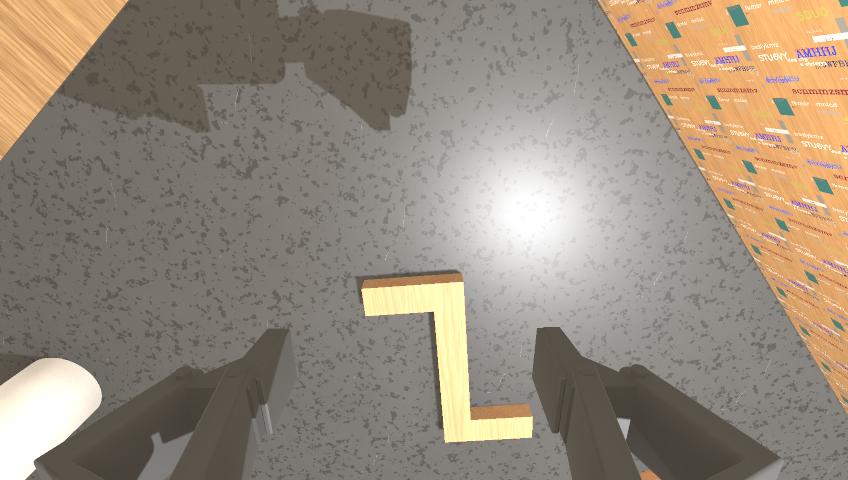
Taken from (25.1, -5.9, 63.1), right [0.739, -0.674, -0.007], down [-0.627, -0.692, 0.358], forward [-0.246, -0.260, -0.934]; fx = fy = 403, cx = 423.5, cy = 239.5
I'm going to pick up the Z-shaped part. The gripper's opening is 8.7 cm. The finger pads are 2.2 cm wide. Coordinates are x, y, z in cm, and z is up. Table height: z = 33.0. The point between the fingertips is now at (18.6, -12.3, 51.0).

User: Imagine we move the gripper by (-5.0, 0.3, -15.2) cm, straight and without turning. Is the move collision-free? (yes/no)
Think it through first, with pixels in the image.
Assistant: Path of the gripper's tip: (413, 353) to (368, 261)
Height above the table: 18.0 cm to 2.8 cm
Nothing is in the way.
Answer: yes

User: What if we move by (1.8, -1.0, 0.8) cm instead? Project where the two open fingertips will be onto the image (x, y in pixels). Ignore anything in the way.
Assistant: (344, 356) and (600, 355)

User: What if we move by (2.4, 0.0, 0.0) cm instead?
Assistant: (340, 315) and (590, 313)
